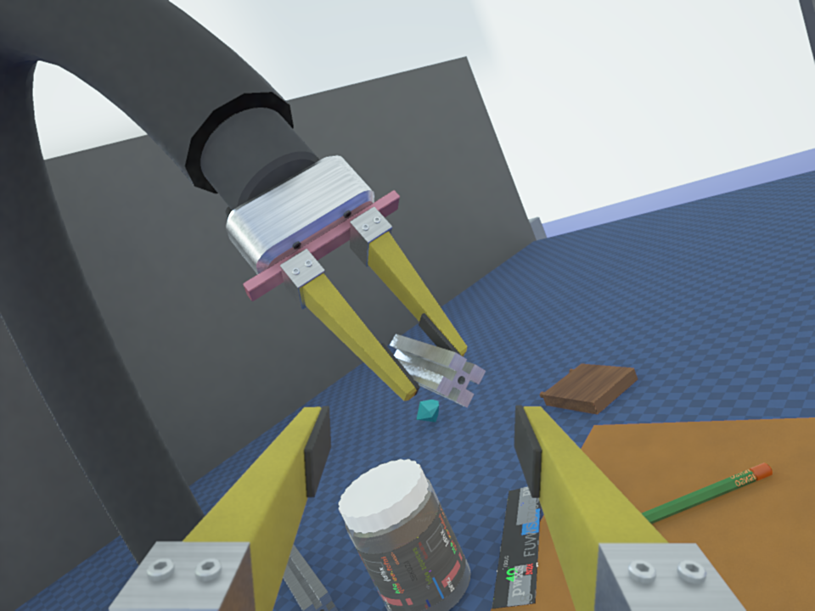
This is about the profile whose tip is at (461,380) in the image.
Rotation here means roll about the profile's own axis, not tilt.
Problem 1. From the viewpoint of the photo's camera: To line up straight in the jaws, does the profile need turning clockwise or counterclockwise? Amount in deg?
27.6° clockwise
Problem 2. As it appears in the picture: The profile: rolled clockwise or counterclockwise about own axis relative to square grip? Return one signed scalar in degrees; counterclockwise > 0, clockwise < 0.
+27.6
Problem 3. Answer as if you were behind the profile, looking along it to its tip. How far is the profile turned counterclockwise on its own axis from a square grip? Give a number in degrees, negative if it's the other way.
-27.6
